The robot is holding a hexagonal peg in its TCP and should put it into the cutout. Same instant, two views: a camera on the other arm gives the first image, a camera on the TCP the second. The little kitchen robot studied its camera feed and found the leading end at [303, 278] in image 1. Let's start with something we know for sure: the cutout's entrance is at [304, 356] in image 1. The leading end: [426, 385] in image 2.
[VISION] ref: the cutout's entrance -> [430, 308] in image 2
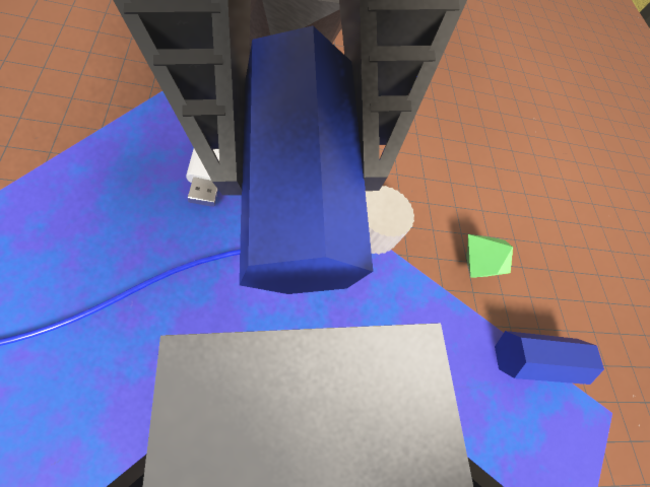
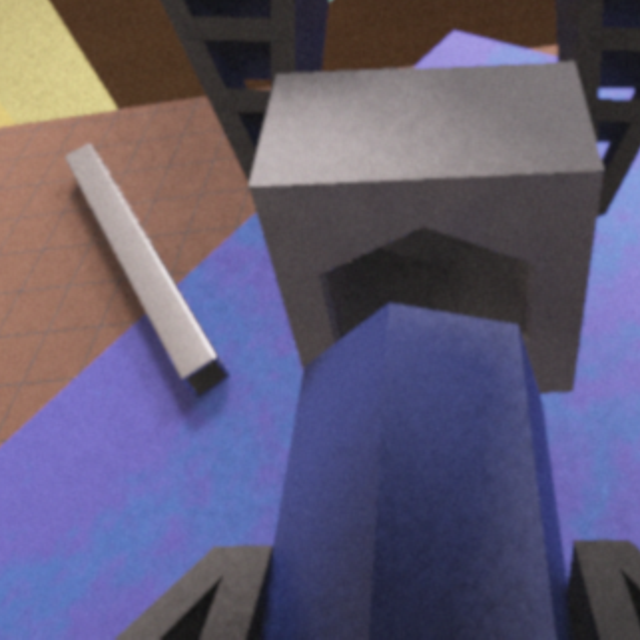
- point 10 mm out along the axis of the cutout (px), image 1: [301, 293]
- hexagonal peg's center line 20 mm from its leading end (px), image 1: [300, 167]
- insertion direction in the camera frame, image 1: [0.06, 0.90, -0.43]
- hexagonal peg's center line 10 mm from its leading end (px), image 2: [425, 493]
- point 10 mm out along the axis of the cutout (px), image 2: [431, 396]
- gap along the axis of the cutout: 11.1 mm
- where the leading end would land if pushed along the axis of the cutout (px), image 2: [426, 285]
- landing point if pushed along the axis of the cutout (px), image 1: [307, 351]
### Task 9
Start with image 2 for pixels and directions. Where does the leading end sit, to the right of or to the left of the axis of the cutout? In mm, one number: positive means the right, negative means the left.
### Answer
-0.4
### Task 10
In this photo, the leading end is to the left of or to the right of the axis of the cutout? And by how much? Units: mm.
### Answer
left, 0.4 mm
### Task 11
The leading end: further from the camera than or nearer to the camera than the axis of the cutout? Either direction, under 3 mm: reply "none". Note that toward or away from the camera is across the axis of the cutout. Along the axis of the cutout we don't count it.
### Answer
nearer
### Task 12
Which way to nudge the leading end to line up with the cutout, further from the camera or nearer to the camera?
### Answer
further
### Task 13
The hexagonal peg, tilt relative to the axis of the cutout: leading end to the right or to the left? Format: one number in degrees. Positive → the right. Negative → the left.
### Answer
1
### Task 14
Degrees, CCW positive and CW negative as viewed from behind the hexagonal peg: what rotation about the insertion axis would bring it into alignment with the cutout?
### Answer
-13°
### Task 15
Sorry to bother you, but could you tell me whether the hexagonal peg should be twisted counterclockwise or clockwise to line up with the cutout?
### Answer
Clockwise
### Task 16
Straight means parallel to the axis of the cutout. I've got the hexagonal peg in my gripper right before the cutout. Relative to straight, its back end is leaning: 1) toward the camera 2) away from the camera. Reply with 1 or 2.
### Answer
1
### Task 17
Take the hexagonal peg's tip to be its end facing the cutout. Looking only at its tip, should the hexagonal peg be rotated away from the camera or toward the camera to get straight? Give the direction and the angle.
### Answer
Toward the camera, 5°
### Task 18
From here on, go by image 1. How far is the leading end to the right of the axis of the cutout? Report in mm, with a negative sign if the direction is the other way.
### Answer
0.4
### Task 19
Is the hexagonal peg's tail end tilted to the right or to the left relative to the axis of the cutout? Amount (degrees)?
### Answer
right, 1°
